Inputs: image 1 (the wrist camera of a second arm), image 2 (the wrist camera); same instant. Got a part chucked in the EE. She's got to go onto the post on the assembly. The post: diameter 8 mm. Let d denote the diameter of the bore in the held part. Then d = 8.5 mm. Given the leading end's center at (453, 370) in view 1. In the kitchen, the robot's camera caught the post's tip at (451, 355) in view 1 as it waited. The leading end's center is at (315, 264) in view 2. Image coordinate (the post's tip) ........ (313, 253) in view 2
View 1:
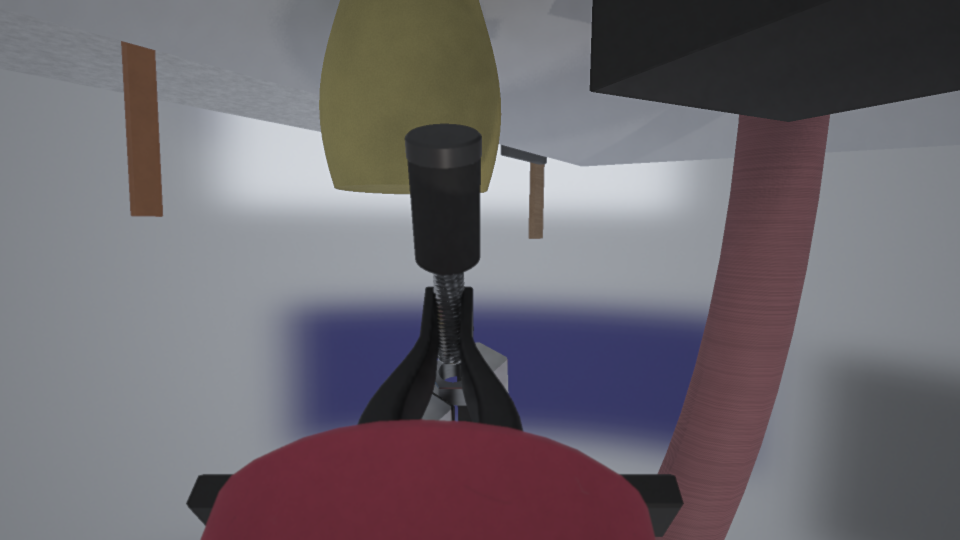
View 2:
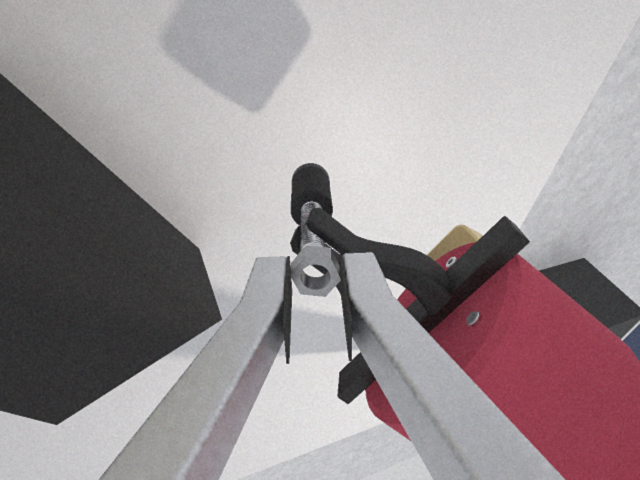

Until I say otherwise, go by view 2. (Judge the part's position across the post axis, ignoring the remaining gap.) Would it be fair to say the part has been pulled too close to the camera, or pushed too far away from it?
pushed
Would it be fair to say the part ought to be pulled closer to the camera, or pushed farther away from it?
pulled
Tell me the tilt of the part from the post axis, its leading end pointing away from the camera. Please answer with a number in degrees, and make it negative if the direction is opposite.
0.8
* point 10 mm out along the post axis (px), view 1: (452, 381)
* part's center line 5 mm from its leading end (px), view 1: (454, 383)
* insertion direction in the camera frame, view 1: [0.00, -0.85, -0.53]
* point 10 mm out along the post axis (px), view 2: (313, 271)
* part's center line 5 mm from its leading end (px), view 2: (315, 273)
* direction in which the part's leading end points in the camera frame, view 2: [0.01, -0.47, 0.88]
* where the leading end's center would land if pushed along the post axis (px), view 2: (315, 257)
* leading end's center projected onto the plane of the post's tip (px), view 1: (453, 359)
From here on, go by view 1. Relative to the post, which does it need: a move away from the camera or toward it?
away
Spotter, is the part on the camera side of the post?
Yes
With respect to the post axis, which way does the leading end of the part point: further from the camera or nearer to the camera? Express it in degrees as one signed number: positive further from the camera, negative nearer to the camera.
-2.0
